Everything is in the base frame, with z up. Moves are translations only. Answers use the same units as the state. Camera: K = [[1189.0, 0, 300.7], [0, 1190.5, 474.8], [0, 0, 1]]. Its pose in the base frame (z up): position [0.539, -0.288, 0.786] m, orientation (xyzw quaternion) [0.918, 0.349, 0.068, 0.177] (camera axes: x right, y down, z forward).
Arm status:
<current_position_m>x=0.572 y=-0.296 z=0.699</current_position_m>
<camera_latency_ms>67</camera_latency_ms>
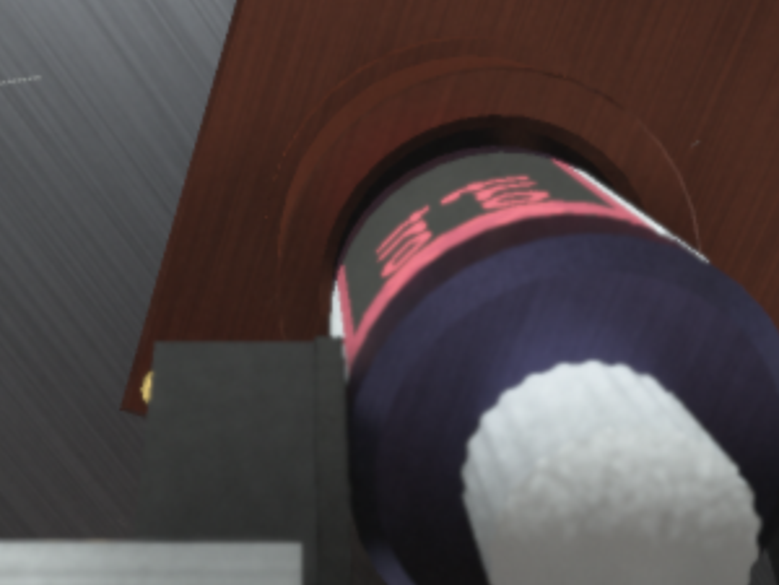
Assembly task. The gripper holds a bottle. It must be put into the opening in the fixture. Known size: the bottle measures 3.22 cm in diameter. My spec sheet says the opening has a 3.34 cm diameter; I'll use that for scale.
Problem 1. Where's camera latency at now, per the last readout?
67 ms
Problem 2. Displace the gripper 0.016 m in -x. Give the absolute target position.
x=0.556 y=-0.296 z=0.699
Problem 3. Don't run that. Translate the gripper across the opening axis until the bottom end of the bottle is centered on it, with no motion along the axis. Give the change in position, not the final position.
x=0.000 y=0.001 z=0.000
